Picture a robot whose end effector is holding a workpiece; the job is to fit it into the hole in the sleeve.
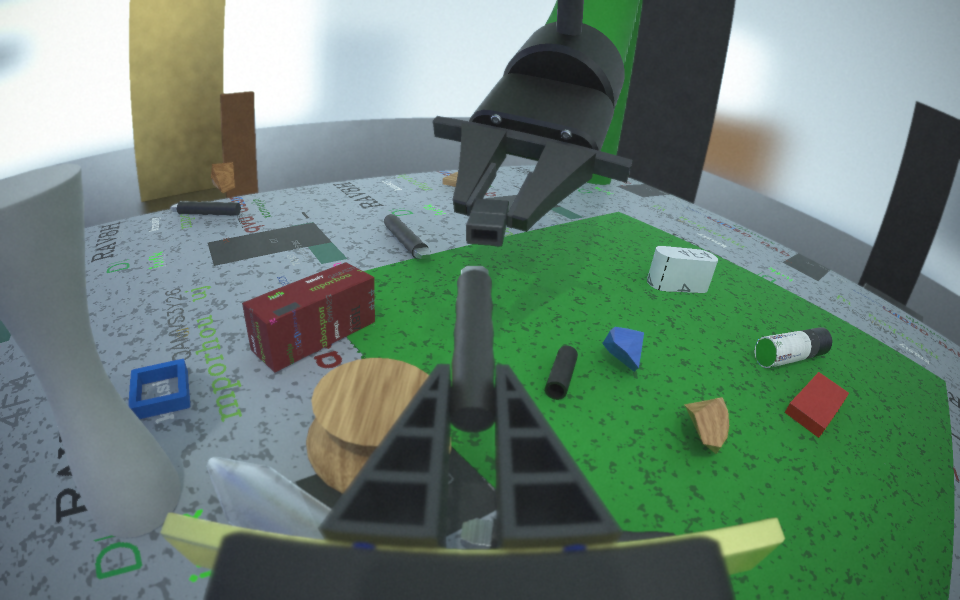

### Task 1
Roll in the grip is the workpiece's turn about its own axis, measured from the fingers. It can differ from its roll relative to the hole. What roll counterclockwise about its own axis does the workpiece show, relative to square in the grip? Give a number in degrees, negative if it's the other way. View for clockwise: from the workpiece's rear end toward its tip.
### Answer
0
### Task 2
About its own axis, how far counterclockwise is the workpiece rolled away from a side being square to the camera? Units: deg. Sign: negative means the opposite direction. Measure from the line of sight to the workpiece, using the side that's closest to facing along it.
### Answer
+1
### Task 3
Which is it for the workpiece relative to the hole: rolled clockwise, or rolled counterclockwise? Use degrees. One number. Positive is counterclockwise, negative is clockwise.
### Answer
0
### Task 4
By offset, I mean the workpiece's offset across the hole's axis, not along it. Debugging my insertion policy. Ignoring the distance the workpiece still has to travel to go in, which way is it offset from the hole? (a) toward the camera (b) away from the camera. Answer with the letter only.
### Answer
b
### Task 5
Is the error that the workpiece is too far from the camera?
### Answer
Yes
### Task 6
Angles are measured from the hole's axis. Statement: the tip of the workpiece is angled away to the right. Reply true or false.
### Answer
false
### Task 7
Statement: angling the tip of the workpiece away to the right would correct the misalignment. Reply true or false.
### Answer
true
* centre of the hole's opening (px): (484,235)
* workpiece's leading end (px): (474,269)
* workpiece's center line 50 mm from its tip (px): (473,368)
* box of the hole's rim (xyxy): [471, 228, 497, 242]
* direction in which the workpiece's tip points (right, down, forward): [0.00, -0.60, 0.80]
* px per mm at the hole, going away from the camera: 2.3
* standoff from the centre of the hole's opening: 11.4 mm
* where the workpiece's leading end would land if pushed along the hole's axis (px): (479,253)
